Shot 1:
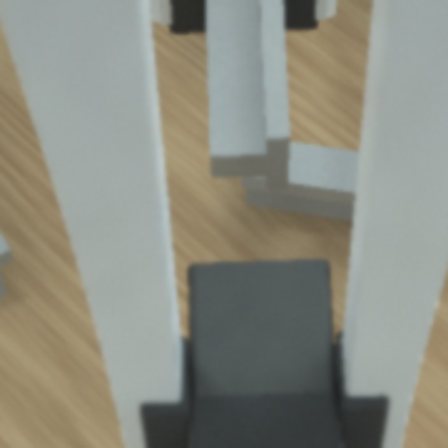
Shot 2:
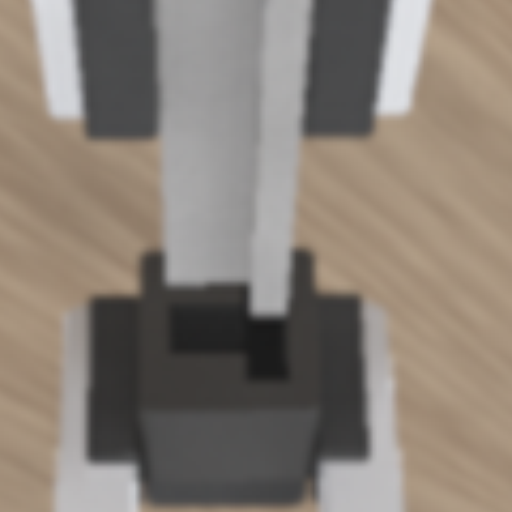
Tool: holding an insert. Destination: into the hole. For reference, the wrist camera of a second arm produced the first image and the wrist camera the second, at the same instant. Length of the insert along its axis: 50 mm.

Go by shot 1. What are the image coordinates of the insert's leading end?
(249, 165)

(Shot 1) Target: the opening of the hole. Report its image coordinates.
(258, 301)

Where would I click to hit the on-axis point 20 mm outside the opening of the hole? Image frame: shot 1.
(253, 163)

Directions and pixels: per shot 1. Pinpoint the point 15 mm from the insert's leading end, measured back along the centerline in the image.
(246, 68)

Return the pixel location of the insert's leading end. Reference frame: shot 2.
(225, 260)

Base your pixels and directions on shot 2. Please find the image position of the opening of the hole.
(228, 328)

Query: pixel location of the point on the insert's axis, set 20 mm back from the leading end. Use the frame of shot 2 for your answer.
(227, 132)

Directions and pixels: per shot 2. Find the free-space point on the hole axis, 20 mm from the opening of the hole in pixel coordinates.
(230, 220)

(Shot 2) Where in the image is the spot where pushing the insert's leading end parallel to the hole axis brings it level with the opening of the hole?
(223, 352)

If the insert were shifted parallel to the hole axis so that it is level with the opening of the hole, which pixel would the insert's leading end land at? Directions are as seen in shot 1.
(254, 289)

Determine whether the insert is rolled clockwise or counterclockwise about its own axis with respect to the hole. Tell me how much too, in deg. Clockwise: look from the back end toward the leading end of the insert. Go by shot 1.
0°

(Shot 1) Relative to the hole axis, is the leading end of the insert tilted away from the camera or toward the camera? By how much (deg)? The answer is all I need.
0°

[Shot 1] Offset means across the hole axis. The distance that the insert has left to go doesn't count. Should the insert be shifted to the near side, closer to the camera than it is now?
No
